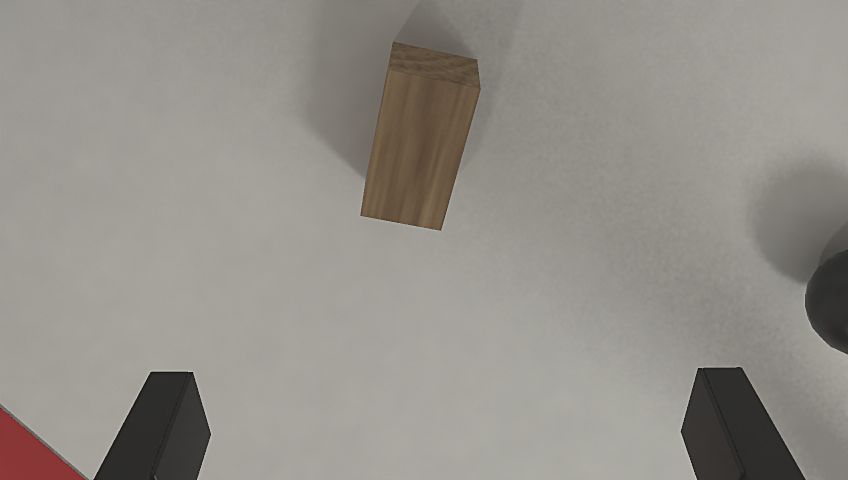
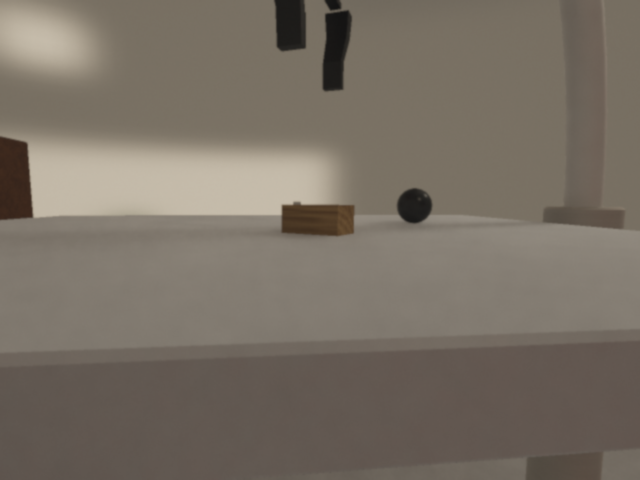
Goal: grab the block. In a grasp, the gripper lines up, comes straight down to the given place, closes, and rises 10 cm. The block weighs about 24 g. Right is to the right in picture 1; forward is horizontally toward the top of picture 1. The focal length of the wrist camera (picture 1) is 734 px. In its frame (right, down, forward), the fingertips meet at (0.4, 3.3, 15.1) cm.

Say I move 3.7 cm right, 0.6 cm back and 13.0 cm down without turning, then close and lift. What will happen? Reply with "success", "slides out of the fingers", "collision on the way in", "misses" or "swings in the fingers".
collision on the way in

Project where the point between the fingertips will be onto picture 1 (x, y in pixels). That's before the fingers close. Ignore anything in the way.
(545, 133)

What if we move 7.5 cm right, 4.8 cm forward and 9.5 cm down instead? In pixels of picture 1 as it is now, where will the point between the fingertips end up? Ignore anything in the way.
(717, 18)

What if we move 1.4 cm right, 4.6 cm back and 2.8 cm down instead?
(491, 440)
